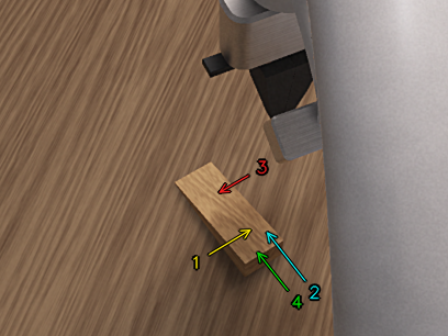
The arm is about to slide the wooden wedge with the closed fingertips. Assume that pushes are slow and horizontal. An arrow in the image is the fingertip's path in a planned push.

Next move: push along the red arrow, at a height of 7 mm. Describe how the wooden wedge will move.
It slides, and turns counterclockwise by about 15° (seen from above).
